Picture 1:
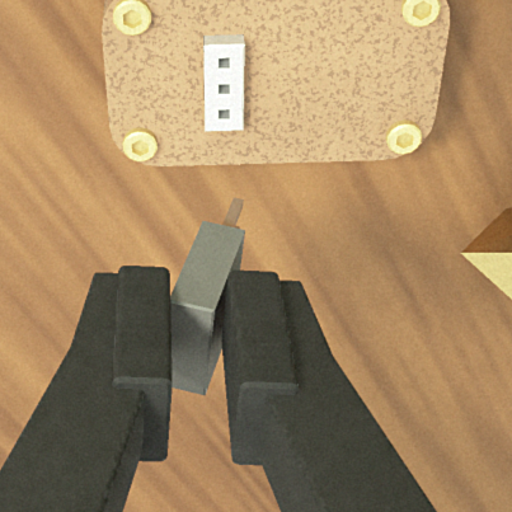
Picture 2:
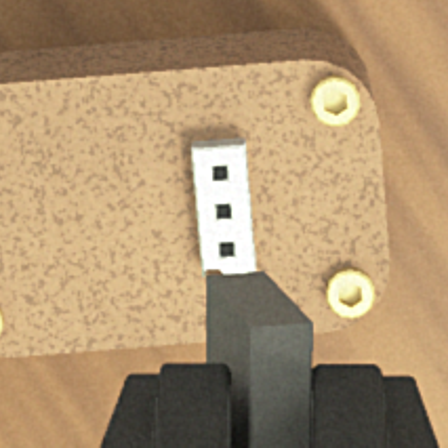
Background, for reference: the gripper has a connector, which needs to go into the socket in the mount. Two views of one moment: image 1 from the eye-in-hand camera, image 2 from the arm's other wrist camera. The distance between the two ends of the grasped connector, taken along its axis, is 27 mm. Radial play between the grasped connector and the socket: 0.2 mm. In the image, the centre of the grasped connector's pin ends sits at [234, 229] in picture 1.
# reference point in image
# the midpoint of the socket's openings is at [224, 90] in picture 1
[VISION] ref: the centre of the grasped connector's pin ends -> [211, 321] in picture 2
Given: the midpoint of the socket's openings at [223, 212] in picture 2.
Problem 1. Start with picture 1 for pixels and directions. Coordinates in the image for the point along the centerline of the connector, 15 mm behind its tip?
[209, 293]
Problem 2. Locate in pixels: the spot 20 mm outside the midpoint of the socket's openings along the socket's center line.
[229, 154]
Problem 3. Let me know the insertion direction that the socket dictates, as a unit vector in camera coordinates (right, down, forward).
[-0.01, -0.69, 0.73]
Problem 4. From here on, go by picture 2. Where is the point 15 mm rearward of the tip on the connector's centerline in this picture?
[248, 369]
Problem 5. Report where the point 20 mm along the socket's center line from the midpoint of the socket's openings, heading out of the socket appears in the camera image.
[218, 261]
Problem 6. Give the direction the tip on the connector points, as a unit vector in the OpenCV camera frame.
[-0.28, -0.08, 0.96]
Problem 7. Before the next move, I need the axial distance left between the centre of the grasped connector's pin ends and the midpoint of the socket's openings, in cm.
4.01
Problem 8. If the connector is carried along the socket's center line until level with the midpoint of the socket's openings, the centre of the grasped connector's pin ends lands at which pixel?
[223, 212]
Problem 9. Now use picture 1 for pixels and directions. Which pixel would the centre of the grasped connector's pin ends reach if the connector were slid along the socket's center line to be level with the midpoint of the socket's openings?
[224, 90]
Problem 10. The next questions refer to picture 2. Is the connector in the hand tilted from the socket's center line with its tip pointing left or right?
Left
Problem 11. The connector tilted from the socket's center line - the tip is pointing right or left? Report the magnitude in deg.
16° left
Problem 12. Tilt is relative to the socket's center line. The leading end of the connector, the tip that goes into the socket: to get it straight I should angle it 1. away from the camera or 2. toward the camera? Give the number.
2
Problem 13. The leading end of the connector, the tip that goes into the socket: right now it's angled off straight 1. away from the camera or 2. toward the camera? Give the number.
1
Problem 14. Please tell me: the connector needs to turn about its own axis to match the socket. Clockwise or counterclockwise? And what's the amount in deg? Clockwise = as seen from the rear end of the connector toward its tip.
5° counterclockwise
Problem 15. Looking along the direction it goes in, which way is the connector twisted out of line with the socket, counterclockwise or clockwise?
It's twisted 5° clockwise out of line.
